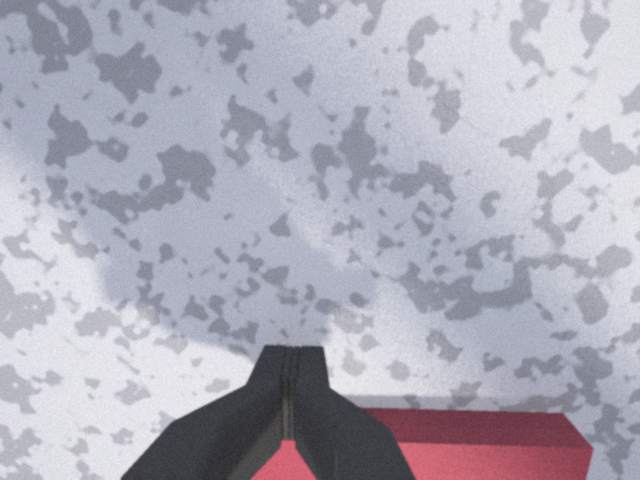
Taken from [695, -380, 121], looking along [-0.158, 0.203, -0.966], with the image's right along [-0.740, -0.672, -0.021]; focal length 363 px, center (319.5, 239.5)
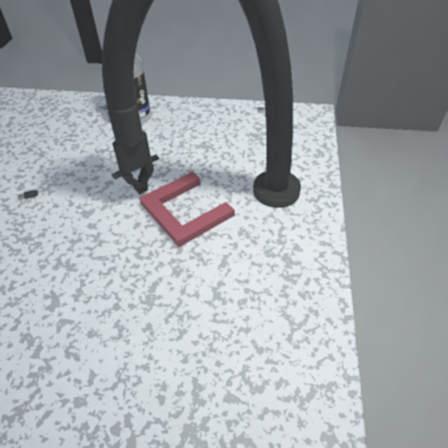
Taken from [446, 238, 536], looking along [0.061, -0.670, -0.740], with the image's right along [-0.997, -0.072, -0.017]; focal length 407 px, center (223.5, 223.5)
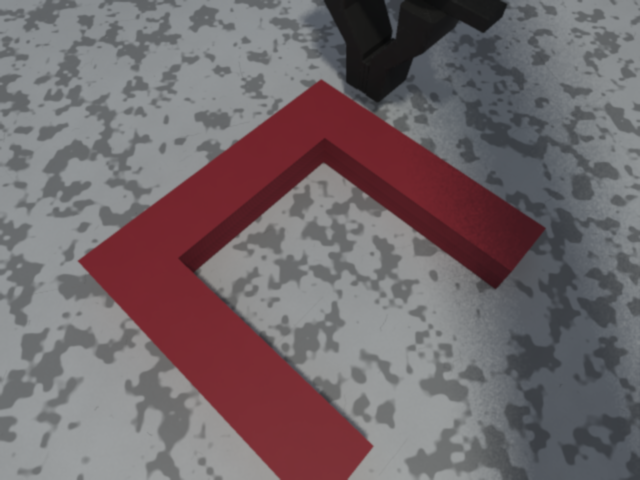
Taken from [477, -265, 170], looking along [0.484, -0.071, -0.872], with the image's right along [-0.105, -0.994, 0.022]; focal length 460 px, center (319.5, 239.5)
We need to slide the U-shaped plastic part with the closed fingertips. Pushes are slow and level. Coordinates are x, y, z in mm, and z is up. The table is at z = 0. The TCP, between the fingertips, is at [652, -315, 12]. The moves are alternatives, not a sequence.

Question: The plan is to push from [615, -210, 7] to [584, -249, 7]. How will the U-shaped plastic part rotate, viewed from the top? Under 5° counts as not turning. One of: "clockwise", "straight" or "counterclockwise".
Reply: straight

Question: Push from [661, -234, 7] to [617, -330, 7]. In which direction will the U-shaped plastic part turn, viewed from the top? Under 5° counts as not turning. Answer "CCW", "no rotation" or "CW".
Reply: CW

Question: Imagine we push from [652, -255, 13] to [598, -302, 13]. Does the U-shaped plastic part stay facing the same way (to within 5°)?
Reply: No

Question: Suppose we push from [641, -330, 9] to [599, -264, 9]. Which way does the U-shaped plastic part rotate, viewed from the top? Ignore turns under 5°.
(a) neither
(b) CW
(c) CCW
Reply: c

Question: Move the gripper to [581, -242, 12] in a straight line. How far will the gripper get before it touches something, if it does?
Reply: About 12 mm

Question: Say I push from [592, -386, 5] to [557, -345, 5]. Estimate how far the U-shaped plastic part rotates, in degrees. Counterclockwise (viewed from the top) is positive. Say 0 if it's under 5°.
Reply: -11

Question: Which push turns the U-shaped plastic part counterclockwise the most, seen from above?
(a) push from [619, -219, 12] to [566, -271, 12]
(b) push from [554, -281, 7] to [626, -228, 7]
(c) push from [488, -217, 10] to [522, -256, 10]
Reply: (c)

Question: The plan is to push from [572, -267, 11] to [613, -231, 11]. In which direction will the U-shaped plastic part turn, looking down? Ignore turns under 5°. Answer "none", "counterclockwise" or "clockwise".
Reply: none

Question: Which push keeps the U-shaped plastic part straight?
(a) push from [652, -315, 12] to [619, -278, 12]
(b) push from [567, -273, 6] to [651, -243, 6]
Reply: (b)

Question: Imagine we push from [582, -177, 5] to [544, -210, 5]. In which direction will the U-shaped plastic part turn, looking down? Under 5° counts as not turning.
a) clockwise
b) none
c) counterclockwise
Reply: c

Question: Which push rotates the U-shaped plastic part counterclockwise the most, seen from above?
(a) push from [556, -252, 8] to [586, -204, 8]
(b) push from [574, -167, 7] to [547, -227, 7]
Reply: (b)
